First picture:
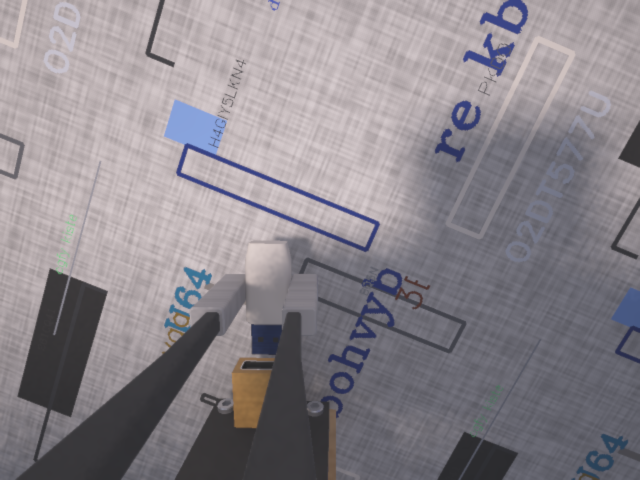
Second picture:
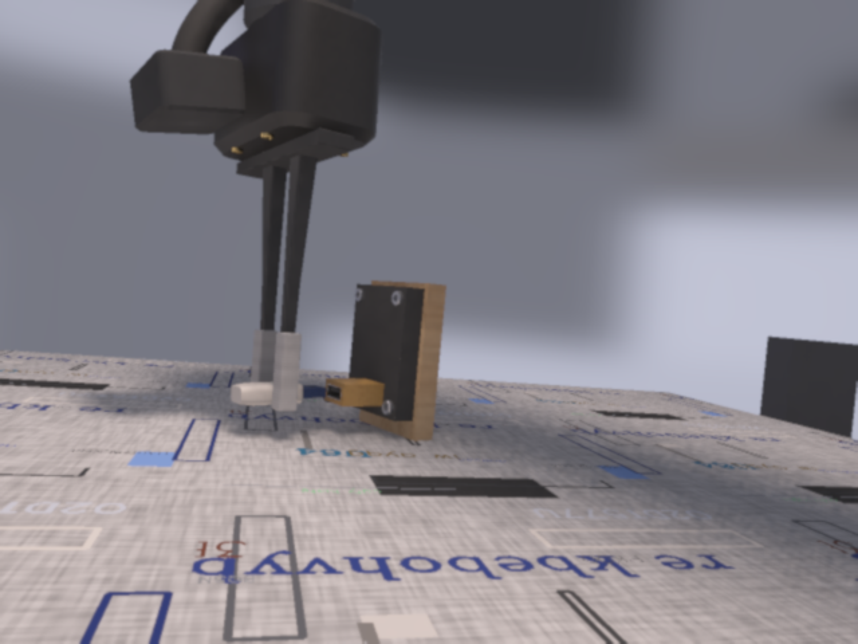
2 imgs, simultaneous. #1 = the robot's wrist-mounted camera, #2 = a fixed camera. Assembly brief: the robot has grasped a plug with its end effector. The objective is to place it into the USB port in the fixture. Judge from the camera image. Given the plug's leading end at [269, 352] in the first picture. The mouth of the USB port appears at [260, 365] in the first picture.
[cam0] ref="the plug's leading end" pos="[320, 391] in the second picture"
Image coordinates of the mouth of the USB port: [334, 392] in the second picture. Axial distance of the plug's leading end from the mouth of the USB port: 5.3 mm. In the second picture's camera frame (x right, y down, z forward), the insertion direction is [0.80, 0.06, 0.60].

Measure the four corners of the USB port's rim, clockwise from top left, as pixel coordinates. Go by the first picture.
[244, 361], [278, 361], [276, 369], [240, 368]

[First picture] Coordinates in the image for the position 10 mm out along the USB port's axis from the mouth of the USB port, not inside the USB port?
[259, 339]

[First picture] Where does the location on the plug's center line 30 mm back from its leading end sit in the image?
[268, 270]

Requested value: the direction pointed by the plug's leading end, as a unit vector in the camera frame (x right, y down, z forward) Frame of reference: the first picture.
[-0.01, 0.99, 0.14]

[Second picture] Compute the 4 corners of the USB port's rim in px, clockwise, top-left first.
[328, 384], [341, 388], [340, 400], [327, 395]

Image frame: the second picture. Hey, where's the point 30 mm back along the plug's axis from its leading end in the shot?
[257, 393]

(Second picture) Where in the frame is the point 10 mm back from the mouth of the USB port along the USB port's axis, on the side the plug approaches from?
[314, 392]

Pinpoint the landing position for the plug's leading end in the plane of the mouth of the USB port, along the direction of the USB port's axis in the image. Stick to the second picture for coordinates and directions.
[330, 391]

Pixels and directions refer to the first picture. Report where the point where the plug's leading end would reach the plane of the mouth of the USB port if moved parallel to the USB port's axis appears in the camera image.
[269, 365]

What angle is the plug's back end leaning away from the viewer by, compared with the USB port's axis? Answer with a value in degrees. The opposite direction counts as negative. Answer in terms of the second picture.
1.1

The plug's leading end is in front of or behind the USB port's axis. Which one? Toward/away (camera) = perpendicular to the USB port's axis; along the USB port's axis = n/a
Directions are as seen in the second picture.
Behind

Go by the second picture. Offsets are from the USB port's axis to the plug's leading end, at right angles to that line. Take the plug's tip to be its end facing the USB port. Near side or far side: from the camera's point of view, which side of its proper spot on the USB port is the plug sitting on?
Far side

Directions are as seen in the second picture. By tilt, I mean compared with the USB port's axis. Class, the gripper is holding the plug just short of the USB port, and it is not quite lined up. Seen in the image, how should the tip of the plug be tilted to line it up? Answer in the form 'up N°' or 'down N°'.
down 1.9°

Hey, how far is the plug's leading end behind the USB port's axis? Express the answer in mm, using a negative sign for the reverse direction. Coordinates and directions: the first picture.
-0.8
